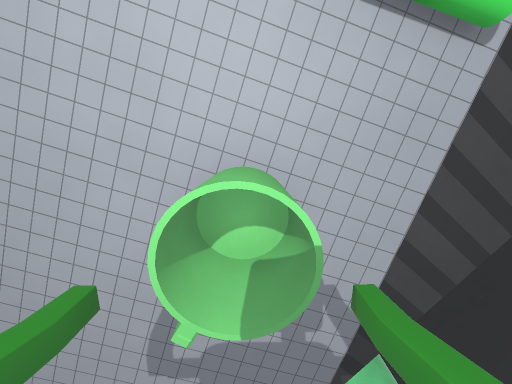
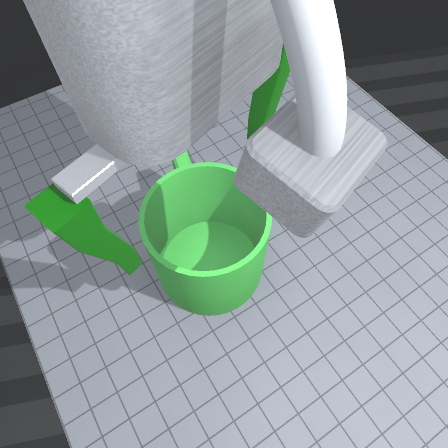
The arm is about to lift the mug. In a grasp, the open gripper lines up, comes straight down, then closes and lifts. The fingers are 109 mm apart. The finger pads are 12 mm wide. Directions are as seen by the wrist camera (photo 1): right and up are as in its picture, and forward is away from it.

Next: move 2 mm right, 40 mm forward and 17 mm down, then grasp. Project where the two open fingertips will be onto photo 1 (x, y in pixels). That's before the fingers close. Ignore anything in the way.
(151, 293) and (326, 292)

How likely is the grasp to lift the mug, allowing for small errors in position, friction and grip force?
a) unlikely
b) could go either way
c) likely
c
